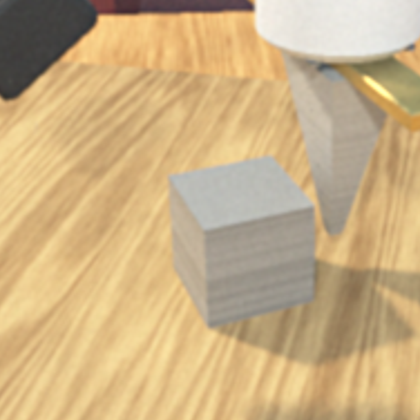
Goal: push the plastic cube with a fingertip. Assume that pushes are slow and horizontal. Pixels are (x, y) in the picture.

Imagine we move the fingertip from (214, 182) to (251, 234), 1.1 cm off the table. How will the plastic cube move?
It slides, and turns clockwise by about 5° (seen from above).
